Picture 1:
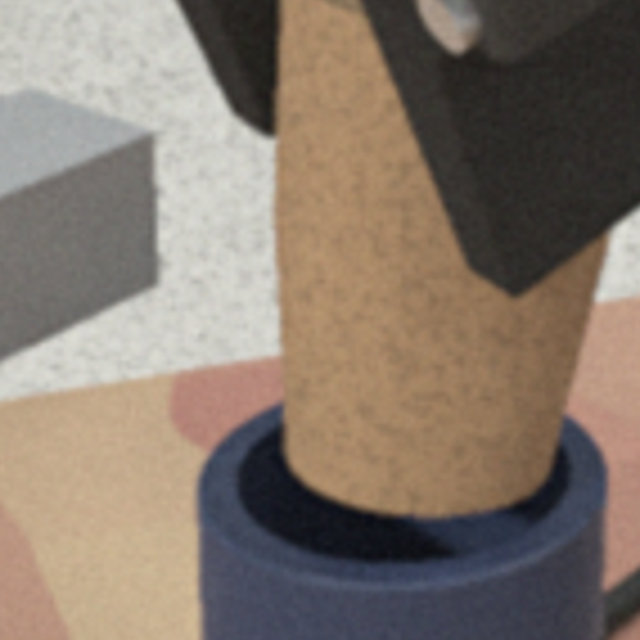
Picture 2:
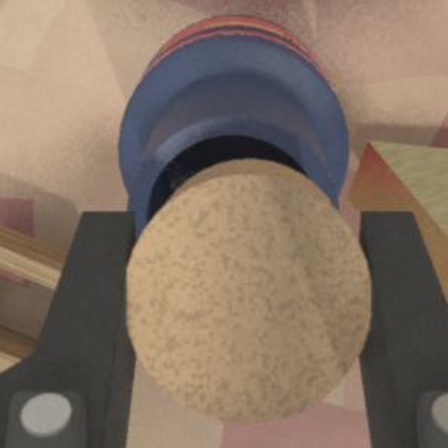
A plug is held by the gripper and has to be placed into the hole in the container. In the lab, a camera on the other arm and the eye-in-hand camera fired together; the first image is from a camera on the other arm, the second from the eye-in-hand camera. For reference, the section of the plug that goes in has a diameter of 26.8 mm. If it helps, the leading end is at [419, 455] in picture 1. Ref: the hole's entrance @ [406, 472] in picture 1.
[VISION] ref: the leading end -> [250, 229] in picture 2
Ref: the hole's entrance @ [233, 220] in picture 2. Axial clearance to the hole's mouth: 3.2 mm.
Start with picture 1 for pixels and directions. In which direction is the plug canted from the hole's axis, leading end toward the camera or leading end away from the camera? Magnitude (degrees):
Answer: 4.8° toward
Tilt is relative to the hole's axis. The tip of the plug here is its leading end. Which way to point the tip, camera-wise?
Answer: Away from the camera.
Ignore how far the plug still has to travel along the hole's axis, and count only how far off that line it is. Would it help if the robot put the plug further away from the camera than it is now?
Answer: Yes
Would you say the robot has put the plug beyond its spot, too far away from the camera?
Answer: No
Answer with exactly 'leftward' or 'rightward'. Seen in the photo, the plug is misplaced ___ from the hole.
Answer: rightward
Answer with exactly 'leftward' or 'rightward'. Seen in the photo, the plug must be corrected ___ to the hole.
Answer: leftward
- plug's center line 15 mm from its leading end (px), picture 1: [437, 288]
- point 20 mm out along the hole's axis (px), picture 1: [406, 260]
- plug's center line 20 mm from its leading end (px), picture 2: [249, 257]
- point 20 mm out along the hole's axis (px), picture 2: [232, 264]
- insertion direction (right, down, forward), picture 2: [0.00, -0.11, 0.99]
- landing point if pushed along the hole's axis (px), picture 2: [250, 223]
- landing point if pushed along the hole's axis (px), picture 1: [419, 488]
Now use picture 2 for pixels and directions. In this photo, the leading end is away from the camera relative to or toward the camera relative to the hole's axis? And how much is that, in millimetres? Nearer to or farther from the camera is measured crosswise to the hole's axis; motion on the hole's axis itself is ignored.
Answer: 0 mm
